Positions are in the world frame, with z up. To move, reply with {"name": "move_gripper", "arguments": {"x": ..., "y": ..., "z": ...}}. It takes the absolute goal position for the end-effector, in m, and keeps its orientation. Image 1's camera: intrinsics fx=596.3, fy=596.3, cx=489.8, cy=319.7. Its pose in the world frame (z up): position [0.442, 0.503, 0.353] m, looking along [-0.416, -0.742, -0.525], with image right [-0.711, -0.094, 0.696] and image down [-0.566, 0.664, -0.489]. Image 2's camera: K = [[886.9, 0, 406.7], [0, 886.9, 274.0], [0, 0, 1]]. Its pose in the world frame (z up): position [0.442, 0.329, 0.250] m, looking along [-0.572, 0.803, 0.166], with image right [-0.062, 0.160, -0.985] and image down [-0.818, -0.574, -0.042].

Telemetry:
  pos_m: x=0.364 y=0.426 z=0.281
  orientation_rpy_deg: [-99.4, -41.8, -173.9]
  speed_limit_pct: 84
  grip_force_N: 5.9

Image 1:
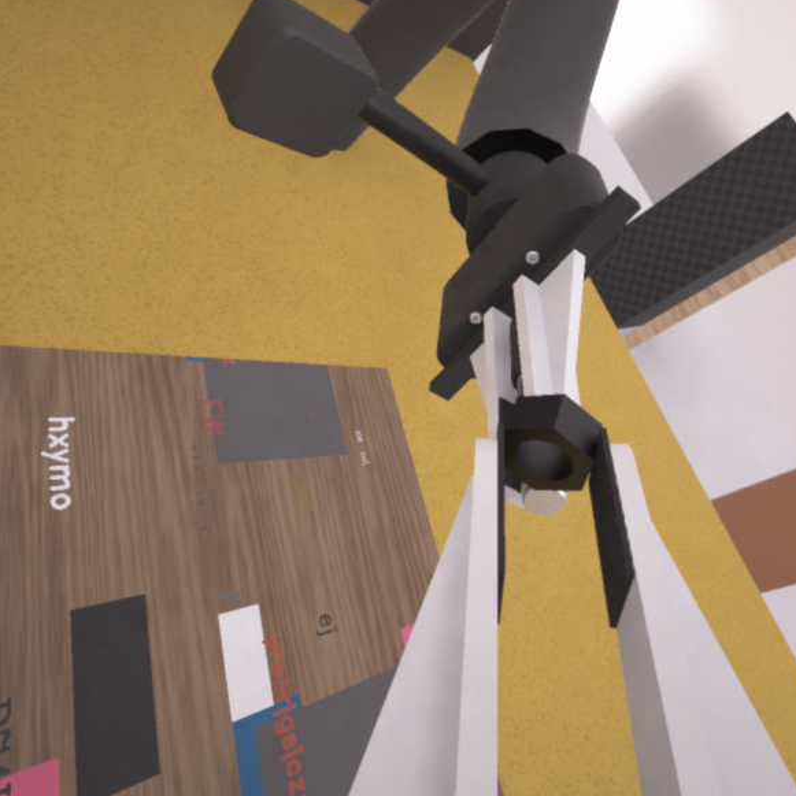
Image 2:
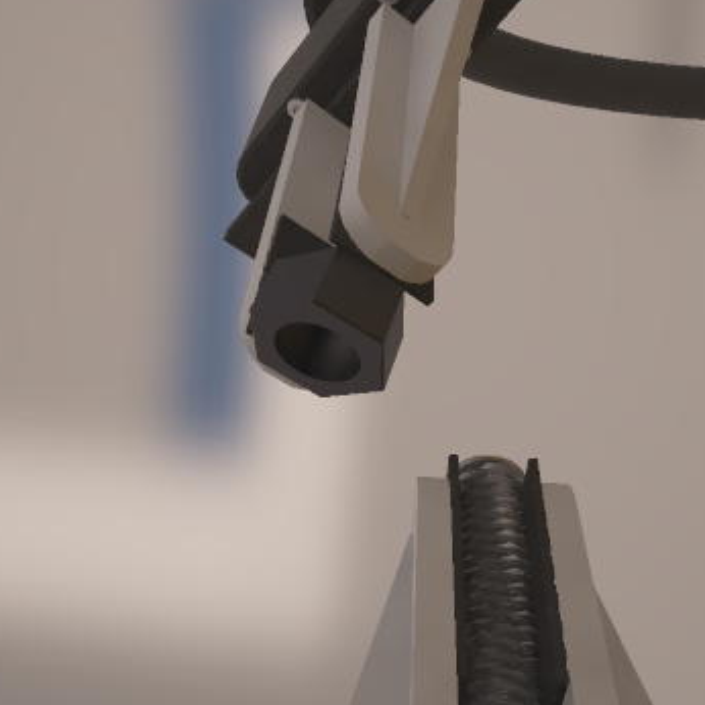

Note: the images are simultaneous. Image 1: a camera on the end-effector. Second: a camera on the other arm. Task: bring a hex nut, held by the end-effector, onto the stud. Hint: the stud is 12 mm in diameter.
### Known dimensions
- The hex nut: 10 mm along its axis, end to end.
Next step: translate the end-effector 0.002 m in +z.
{"name": "move_gripper", "arguments": {"x": 0.364, "y": 0.426, "z": 0.283}}
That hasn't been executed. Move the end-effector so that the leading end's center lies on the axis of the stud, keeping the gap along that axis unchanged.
{"name": "move_gripper", "arguments": {"x": 0.342, "y": 0.429, "z": 0.258}}
